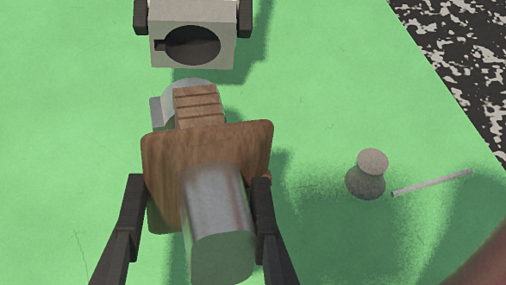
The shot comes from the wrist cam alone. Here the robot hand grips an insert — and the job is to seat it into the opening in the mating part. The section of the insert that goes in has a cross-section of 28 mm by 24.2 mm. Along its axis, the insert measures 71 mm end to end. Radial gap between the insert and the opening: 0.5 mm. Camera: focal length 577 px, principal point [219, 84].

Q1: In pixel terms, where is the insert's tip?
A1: [189, 98]
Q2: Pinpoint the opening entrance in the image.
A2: [192, 46]
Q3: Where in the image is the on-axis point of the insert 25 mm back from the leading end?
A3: [199, 147]
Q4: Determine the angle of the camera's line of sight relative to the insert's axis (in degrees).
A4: 47
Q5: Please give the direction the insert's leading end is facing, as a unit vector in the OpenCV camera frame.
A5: [-0.18, -0.70, 0.69]
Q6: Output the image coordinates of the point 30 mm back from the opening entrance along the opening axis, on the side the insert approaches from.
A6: [189, 99]
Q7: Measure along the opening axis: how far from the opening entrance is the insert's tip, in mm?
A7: 31.4 mm
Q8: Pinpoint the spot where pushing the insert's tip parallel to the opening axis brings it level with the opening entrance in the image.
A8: [192, 41]
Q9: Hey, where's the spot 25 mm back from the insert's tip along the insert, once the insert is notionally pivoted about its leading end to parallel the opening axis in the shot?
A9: [186, 151]
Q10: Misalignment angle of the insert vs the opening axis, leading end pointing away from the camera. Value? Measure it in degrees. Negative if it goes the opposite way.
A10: +5
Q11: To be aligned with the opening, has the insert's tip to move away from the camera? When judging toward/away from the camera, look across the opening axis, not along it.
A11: Yes
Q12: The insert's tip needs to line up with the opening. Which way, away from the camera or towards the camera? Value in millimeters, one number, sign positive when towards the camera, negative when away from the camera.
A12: -2.7
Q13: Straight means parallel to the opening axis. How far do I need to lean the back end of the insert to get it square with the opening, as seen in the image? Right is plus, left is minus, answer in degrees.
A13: -11°
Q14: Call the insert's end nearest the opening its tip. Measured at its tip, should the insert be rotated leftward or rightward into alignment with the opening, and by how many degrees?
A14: Rightward, 11°
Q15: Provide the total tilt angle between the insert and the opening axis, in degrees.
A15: 12
